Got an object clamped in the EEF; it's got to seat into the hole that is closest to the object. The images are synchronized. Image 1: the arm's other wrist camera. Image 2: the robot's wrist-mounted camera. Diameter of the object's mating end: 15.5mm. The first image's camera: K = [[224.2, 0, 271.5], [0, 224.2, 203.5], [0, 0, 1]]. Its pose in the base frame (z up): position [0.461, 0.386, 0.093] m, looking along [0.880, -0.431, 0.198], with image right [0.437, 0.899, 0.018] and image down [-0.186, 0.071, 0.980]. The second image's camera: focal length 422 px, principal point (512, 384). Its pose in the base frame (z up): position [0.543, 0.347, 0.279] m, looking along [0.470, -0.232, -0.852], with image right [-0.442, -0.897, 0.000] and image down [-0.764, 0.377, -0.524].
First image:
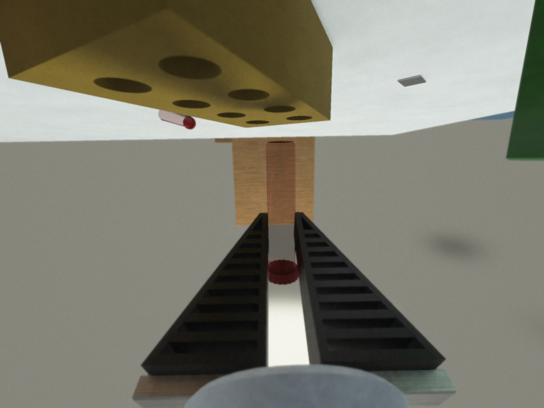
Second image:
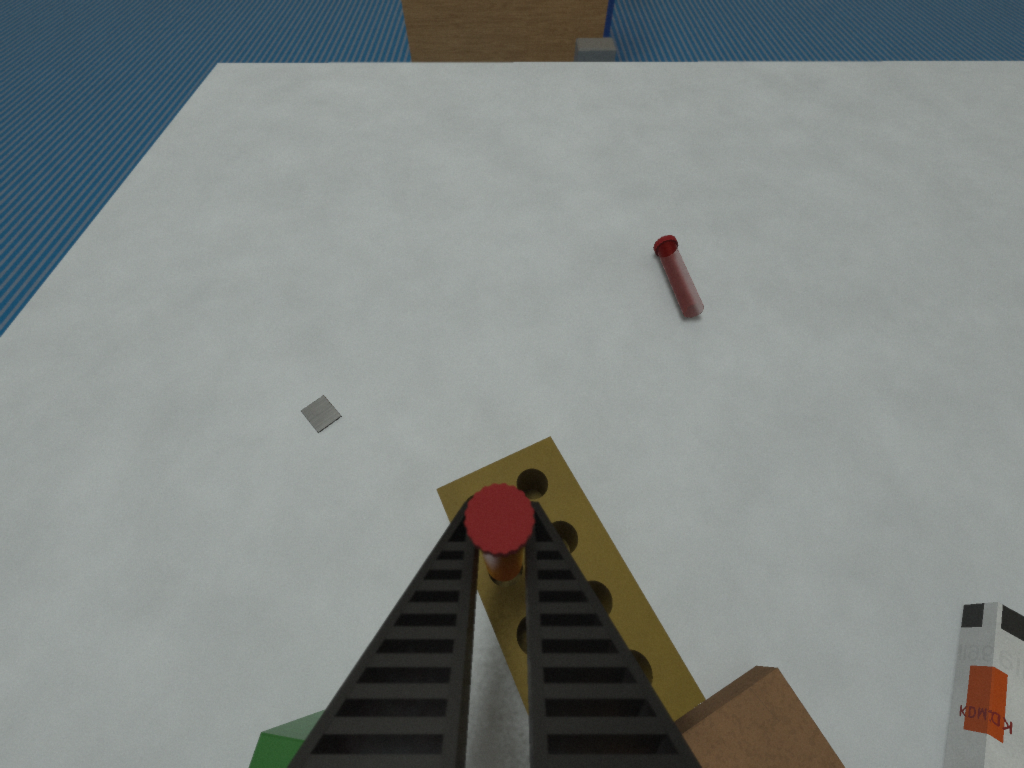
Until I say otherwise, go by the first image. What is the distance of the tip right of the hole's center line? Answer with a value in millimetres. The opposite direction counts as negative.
+0.4
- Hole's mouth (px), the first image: (279, 109)
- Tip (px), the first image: (280, 142)
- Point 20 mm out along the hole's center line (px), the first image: (280, 150)
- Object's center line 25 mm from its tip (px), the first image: (281, 189)
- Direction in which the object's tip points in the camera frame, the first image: [-0.02, -0.98, -0.20]
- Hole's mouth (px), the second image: (505, 567)
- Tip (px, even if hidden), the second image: (503, 562)
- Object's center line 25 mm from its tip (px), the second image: (502, 551)
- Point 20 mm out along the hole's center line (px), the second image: (504, 560)
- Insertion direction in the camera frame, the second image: [0.00, 0.52, 0.85]
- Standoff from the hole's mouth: 15.9 mm
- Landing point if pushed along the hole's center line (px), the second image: (504, 567)
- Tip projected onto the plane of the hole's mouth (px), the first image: (280, 109)
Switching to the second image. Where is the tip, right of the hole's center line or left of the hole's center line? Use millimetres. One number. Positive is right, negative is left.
-0.4
